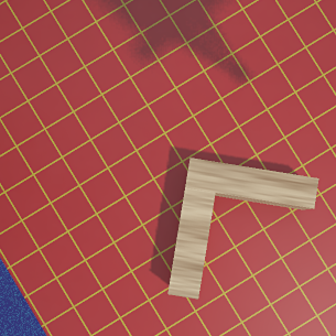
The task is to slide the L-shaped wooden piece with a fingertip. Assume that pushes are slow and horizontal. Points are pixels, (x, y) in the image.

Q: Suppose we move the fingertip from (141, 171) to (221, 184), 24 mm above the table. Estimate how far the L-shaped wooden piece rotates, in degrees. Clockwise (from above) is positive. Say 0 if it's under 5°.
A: 22
